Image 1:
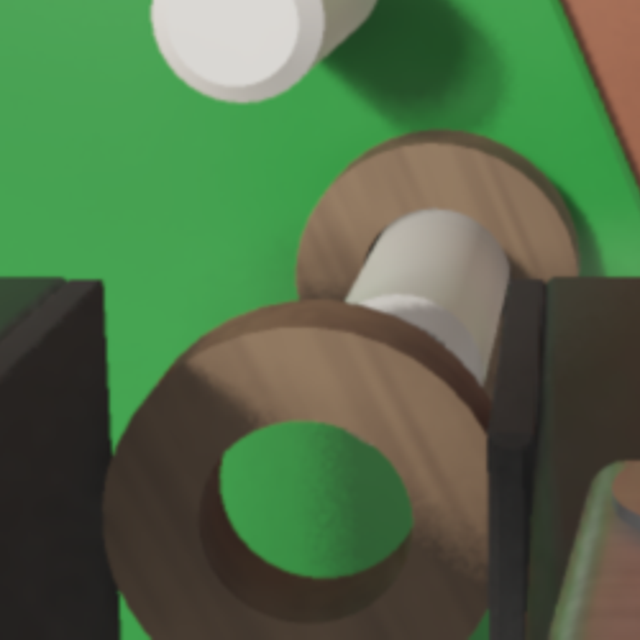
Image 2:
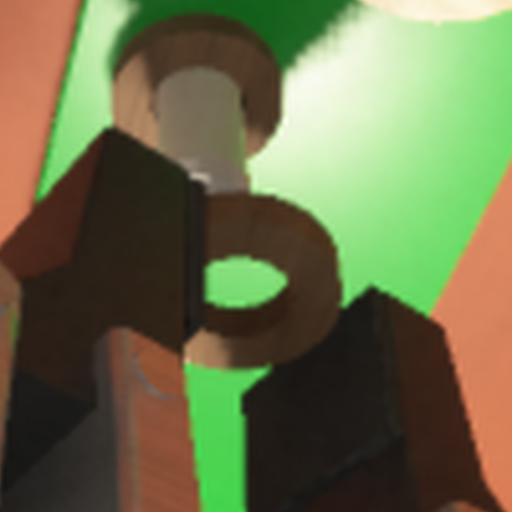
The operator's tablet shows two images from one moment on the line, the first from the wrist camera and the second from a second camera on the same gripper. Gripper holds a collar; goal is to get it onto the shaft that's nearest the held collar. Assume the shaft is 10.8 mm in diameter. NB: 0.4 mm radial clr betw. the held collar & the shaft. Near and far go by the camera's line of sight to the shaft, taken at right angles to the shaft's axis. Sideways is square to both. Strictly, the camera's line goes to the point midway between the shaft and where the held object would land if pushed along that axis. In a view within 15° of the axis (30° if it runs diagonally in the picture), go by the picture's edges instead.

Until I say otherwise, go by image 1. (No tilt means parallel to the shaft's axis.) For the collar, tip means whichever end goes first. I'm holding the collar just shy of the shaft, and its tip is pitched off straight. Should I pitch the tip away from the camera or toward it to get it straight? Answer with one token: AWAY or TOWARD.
TOWARD
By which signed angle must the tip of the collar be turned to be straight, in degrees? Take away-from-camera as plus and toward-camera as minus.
-2.6°
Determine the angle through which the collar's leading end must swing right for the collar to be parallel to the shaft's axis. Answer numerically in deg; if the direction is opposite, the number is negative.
1.1
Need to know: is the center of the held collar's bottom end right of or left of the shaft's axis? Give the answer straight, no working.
Left
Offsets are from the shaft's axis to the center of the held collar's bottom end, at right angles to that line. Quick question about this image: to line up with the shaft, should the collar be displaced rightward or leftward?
It should be displaced rightward.
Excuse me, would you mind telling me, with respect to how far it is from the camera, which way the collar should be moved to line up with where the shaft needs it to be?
Nearer the camera
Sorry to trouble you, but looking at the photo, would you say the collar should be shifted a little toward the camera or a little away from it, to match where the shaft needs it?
toward
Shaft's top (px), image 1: (397, 382)
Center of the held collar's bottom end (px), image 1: (321, 482)
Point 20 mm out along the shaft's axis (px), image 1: (333, 548)
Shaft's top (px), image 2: (204, 202)
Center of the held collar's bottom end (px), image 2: (236, 268)
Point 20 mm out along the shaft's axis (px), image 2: (213, 329)
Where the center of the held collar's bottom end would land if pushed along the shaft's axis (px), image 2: (230, 204)
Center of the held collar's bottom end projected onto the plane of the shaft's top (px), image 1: (356, 402)
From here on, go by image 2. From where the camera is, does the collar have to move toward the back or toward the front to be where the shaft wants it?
front
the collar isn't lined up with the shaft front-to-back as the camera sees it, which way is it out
back, away from the camera
